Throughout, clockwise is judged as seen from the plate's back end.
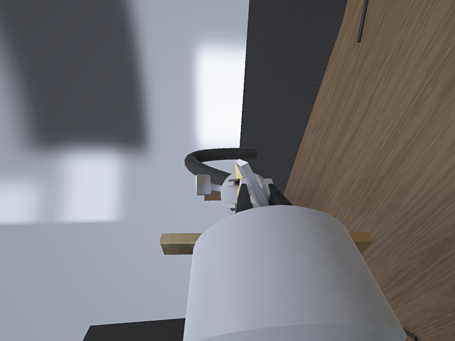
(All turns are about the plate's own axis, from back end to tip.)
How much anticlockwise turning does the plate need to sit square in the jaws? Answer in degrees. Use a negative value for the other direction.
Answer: -28
